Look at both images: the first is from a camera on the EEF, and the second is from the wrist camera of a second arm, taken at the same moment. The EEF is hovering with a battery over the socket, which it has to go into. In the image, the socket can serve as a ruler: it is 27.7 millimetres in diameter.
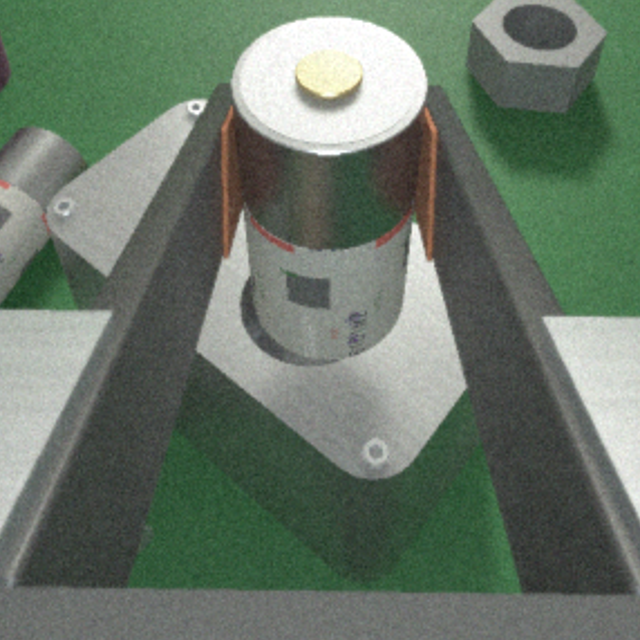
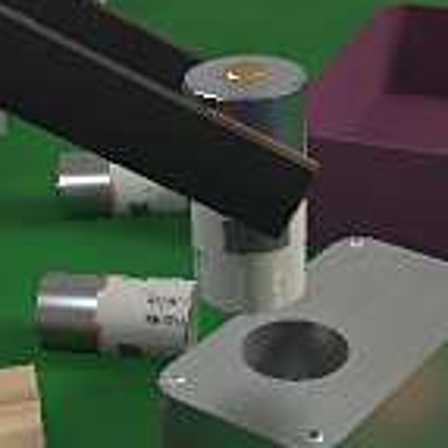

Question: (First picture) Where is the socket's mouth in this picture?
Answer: (309,302)

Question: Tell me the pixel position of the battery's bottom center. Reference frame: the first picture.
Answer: (328,291)

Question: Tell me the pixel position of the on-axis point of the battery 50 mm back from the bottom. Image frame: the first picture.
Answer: (329,77)

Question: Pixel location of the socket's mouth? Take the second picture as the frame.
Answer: (294,349)

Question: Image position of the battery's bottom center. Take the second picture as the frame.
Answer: (250,285)

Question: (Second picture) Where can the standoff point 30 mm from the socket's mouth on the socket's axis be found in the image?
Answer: (297,241)

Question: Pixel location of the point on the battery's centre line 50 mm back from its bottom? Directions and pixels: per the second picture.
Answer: (245,75)

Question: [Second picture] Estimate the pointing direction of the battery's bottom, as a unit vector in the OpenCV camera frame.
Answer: [0.04, 0.78, 0.62]

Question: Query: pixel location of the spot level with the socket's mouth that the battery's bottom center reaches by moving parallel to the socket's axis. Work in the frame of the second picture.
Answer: (250,358)

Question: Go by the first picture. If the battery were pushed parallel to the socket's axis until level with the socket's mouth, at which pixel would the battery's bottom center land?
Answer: (327,354)

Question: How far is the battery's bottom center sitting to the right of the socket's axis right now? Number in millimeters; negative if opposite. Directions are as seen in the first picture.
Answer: 3.4

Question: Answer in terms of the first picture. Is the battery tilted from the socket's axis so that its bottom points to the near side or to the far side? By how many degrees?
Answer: far side, 1°

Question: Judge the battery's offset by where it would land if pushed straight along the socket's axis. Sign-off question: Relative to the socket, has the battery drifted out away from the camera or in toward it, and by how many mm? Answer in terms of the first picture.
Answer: In toward the camera, 11.3 mm

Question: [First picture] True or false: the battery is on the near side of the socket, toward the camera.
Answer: True
